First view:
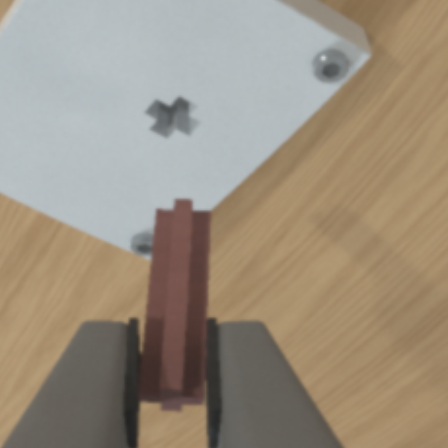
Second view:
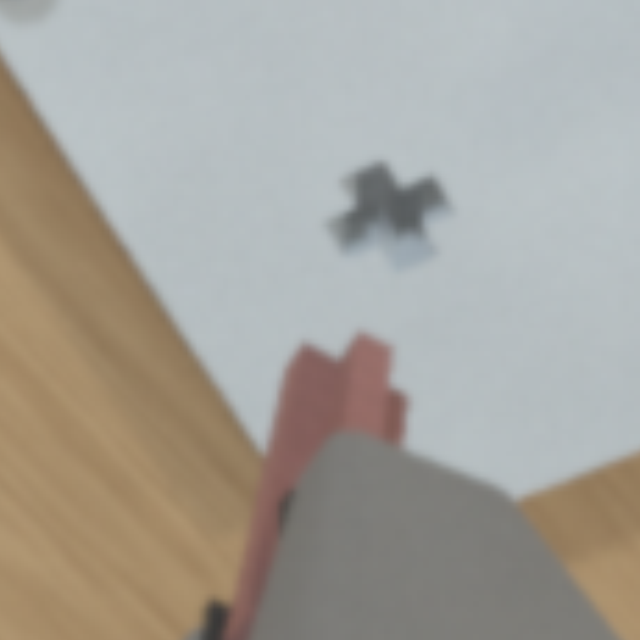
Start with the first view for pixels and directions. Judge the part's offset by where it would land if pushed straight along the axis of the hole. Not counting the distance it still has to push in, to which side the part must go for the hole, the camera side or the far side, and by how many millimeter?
To the camera side, 1.8 mm.
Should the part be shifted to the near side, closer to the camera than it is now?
Yes
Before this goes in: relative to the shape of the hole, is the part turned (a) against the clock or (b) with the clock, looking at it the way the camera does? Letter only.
a
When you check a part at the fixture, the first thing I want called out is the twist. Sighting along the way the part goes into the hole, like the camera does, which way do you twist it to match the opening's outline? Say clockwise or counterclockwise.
clockwise
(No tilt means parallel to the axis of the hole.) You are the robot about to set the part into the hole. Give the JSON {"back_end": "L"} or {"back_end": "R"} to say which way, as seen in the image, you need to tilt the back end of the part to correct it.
{"back_end": "R"}
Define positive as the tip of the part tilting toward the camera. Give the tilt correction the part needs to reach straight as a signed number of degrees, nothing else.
-5
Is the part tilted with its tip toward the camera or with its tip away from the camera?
It's tilted 5° with its tip toward the camera.
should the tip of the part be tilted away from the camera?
yes
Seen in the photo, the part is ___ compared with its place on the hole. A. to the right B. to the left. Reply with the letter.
A
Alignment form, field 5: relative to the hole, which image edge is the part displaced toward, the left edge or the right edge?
Right edge
